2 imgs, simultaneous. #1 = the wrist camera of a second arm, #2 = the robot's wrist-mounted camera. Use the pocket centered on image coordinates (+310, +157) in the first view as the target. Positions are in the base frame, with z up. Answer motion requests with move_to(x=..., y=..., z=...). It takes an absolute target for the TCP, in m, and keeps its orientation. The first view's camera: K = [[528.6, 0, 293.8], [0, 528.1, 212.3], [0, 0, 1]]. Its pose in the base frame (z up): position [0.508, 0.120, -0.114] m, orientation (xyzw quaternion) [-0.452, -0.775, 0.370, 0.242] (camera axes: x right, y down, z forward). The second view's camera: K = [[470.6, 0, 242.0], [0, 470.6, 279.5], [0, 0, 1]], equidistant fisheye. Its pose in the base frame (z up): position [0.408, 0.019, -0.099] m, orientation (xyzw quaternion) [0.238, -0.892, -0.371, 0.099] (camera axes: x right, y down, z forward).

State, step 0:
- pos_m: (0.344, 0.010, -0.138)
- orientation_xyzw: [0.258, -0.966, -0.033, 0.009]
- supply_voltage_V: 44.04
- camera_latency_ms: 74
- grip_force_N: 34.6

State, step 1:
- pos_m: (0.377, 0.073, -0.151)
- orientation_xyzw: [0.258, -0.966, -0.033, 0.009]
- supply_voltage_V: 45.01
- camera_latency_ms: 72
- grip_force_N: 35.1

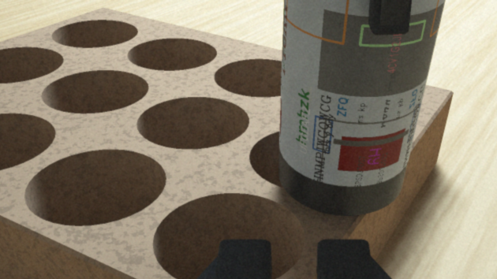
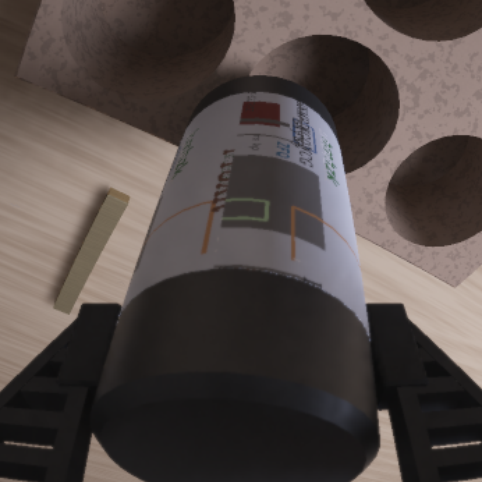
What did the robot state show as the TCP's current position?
(0.377, 0.073, -0.151)

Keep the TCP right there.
move_to(x=0.377, y=0.073, z=-0.151)

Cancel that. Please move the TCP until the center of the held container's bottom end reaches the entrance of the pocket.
move_to(x=0.368, y=0.058, z=-0.152)
